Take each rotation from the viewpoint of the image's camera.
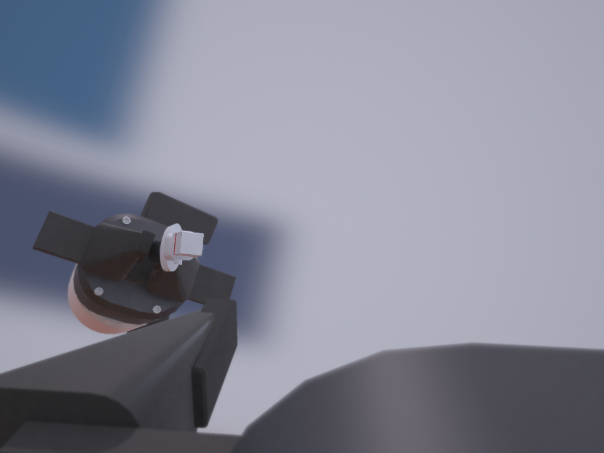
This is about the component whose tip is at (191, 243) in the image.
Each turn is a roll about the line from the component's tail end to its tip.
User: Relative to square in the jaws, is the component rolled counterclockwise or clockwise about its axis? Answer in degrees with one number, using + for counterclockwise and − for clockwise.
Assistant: 14.5
